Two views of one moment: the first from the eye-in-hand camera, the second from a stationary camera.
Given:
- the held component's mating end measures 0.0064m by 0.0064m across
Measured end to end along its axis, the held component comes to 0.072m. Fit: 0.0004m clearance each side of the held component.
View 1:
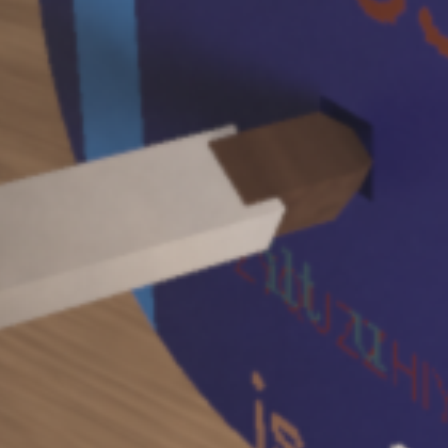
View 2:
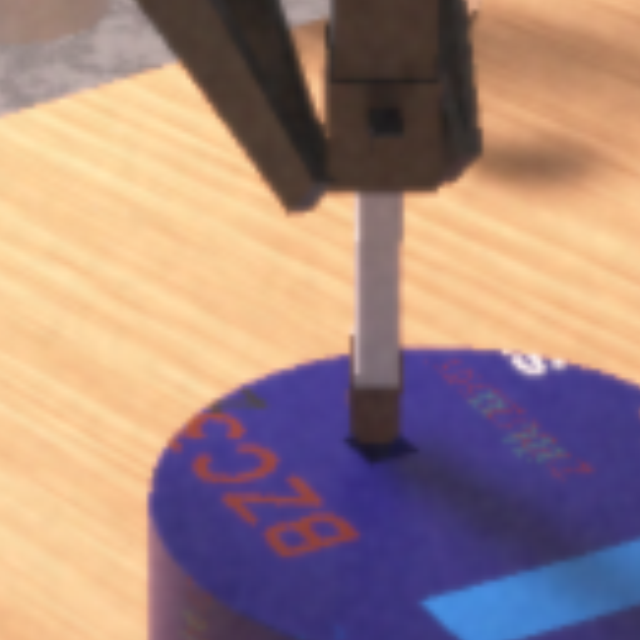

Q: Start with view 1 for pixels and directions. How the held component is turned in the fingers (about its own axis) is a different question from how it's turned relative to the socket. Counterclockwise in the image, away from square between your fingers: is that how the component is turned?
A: No

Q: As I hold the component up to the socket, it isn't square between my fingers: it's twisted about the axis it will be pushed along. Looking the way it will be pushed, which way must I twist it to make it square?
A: Counterclockwise

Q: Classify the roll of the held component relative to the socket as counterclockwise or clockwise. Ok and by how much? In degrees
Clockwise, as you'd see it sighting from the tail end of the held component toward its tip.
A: Clockwise, 28.0°

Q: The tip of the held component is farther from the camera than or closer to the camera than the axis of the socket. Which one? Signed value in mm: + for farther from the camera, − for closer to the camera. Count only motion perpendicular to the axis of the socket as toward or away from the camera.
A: -1.4

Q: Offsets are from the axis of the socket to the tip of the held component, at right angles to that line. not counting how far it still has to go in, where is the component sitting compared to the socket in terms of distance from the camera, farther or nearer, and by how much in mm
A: nearer, 1.4 mm

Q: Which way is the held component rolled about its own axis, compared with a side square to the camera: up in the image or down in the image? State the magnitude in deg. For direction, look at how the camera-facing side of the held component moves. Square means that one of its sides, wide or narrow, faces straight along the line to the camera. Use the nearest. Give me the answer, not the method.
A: Up, 30.8°

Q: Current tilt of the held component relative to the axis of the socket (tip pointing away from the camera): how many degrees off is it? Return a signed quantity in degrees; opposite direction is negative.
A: -0.7

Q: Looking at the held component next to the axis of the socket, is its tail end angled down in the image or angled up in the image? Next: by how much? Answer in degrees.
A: Up, 3.3°

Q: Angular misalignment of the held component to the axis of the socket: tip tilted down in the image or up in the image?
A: Down
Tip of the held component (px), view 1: [356, 157]
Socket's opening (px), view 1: [346, 147]
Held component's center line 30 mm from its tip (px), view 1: [20, 250]
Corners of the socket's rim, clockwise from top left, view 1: [320, 94], [372, 124], [372, 202], [321, 169]
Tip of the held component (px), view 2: [374, 436]
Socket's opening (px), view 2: [380, 444]
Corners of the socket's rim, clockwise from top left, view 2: [341, 438], [390, 425], [419, 451], [370, 464]
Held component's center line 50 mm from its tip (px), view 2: [381, 86]
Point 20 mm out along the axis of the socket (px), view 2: [386, 304]
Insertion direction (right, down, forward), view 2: [0.02, 0.88, 0.48]
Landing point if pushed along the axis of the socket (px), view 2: [374, 438]
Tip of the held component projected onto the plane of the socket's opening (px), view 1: [358, 156]
